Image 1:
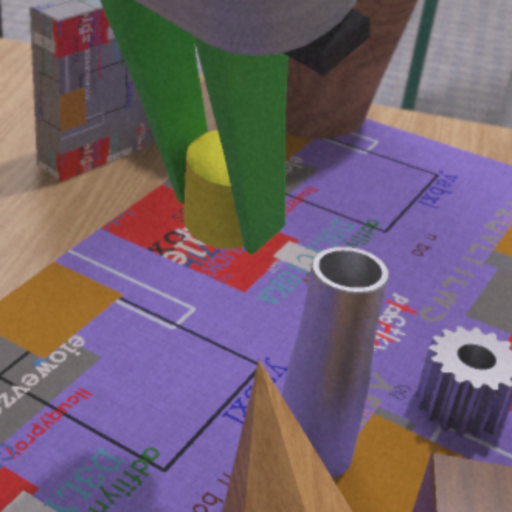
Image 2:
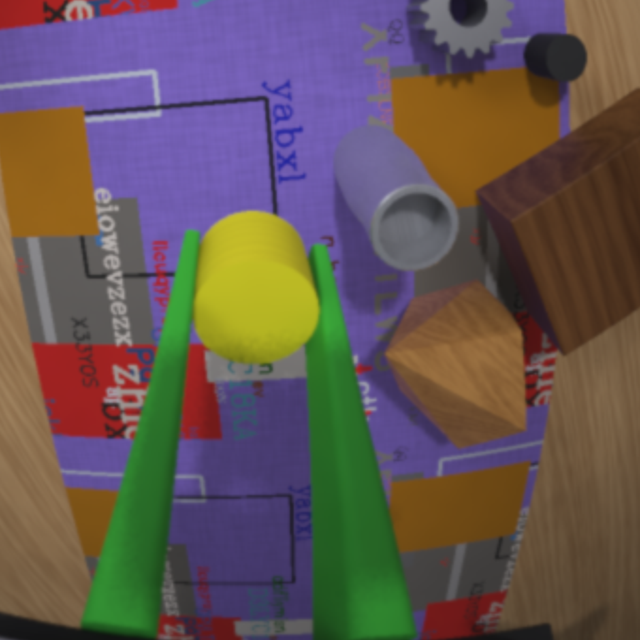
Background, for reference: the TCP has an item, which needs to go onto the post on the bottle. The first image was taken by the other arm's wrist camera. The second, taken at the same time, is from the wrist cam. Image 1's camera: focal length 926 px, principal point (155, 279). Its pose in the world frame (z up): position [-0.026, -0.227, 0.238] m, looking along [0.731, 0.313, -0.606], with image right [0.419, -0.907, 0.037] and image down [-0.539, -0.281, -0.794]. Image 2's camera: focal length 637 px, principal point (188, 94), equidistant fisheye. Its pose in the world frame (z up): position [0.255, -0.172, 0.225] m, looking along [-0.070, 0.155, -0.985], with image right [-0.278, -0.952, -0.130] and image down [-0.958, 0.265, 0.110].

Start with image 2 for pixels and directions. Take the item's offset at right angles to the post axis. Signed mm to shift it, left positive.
-40.6 mm
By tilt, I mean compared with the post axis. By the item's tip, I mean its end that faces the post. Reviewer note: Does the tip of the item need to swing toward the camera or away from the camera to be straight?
The tip needs to swing 8° away from the camera.
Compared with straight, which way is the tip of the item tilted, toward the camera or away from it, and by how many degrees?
Toward the camera, 8°
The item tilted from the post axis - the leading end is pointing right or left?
Left
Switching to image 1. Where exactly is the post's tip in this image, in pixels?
(350, 268)
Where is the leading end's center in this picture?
(226, 219)
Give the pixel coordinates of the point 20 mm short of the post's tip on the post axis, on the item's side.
(362, 211)
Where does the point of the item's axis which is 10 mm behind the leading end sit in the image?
(228, 195)
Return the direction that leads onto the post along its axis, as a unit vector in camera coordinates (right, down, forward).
[-0.04, 0.79, 0.61]
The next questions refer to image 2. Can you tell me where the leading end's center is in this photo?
(251, 259)
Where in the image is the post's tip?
(415, 229)
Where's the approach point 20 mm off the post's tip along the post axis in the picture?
(434, 258)
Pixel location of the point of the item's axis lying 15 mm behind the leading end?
(253, 291)
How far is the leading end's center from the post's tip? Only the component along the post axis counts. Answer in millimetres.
2.0 mm
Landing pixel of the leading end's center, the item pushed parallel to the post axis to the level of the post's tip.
(251, 256)
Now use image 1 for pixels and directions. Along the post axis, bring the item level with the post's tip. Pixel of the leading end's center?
(225, 225)
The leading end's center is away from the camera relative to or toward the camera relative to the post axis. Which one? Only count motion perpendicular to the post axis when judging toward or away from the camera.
Away
